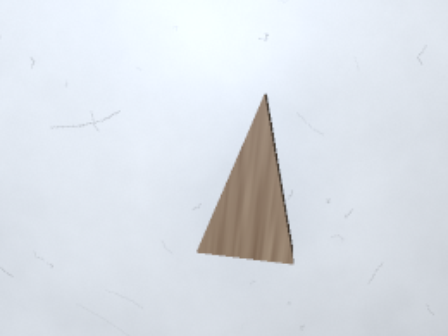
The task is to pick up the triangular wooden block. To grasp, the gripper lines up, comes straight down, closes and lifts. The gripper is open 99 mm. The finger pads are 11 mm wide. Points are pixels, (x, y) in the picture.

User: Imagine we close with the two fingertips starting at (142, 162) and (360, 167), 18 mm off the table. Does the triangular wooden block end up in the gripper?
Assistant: Yes
